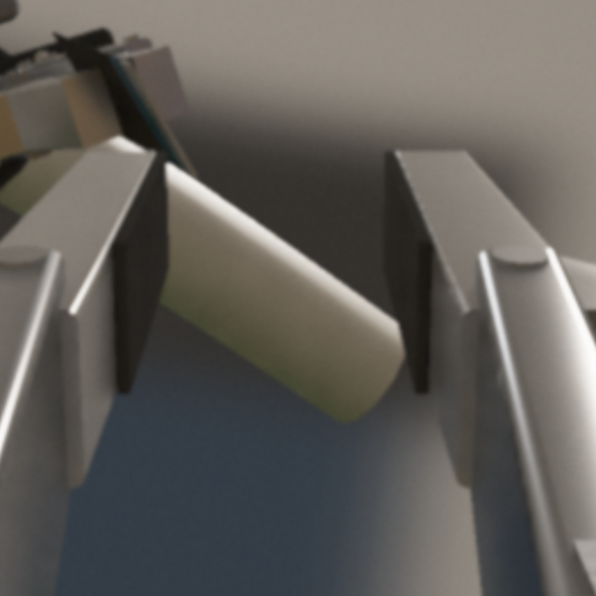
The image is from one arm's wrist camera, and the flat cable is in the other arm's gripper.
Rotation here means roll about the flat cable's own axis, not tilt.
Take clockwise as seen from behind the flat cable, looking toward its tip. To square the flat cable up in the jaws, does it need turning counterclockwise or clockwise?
Counterclockwise
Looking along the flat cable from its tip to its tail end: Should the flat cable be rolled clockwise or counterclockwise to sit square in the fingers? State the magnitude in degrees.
Clockwise, 17 degrees
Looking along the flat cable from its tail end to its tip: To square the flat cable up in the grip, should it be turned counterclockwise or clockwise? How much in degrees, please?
Counterclockwise, 17 degrees
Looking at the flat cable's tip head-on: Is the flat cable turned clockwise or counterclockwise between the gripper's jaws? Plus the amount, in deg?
Counterclockwise, 17 degrees
